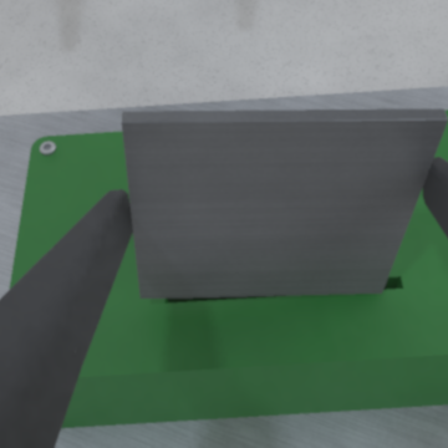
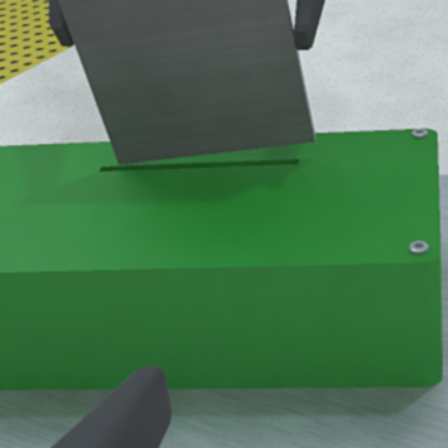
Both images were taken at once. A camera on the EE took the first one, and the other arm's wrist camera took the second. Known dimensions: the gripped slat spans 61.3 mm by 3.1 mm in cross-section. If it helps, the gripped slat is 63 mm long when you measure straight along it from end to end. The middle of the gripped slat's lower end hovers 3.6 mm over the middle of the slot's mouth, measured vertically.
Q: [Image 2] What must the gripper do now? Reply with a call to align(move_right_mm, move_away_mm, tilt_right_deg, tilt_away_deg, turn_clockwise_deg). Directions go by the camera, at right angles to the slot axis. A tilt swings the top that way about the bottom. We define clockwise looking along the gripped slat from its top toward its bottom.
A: align(-6.0, -0.1, 6, 3, 0)
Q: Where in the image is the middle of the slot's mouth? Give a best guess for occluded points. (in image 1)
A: [283, 289]
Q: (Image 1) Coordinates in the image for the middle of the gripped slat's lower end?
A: [261, 291]
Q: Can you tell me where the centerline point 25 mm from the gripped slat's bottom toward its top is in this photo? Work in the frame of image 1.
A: [269, 233]
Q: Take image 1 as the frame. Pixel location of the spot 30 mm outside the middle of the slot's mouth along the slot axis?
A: [286, 230]
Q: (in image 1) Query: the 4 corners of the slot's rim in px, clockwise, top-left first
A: [165, 291], [400, 276], [403, 288], [164, 303]
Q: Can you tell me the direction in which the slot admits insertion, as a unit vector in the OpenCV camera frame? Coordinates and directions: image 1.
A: [0.05, 0.61, 0.79]
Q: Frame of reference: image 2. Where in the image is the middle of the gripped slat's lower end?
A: [215, 151]
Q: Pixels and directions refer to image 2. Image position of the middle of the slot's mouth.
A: [198, 165]
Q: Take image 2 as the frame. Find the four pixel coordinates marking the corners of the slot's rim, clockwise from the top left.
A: [101, 166], [299, 159], [298, 164], [98, 171]
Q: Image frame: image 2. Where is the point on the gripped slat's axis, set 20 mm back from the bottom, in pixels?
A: [198, 91]
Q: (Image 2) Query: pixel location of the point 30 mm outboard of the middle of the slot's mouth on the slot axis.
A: [180, 70]
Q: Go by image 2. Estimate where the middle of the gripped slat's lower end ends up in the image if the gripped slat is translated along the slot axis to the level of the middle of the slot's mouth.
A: [217, 162]
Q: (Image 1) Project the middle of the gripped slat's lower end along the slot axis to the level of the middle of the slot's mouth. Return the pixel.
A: [261, 297]
